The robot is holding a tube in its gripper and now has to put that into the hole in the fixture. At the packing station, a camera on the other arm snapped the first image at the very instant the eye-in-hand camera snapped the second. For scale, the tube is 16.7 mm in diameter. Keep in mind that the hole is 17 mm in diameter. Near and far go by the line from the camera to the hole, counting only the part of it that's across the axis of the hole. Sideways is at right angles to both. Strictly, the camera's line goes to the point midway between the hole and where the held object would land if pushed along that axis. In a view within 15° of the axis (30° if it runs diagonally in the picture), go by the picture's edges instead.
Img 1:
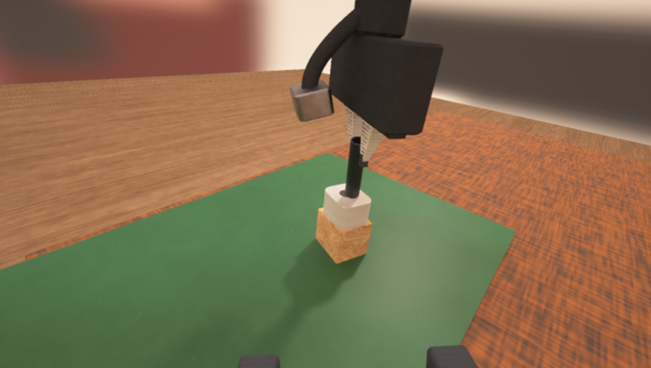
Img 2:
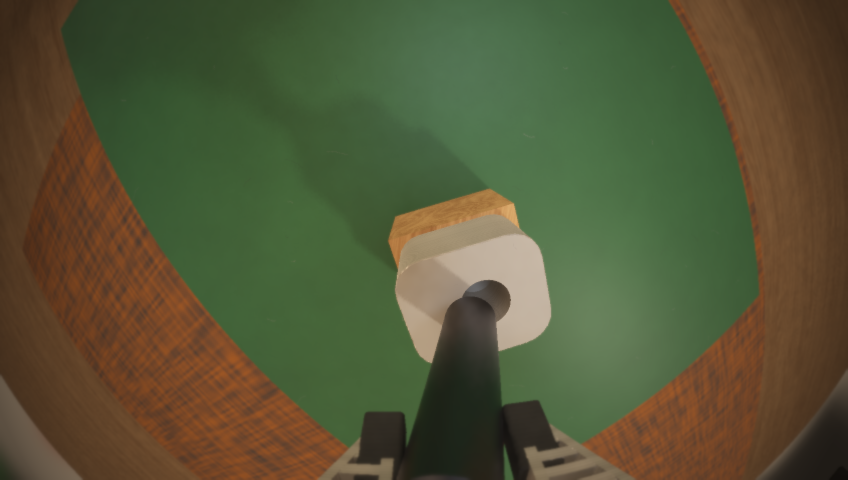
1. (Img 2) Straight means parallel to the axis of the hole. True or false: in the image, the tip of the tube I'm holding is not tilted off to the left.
True
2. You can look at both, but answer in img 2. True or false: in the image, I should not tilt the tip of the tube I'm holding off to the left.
False
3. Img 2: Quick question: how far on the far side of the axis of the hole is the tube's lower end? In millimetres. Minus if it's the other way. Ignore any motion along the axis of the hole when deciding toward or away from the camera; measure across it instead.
2.3
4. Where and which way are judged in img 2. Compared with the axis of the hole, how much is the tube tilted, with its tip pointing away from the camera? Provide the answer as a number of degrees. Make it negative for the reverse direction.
9
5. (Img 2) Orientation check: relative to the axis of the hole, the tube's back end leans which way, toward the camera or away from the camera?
toward
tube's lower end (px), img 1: [351, 193]
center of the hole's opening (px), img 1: [346, 193]
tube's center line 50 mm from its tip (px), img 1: [356, 157]
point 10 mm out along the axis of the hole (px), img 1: [347, 186]
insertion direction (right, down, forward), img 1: [-0.09, 0.87, 0.48]
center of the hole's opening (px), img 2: [485, 303]
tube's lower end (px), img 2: [470, 320]
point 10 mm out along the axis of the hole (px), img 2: [492, 318]
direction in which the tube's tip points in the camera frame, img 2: [0.17, -0.17, 0.97]
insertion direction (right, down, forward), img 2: [-0.02, -0.26, 0.96]
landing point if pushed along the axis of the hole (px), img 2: [469, 315]
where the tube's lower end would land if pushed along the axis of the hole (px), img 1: [351, 195]
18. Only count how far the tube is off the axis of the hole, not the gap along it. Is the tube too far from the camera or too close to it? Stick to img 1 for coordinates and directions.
Too close to the camera, by 3.4 mm.
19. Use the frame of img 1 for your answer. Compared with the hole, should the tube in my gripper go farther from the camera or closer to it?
It should go farther from the camera.
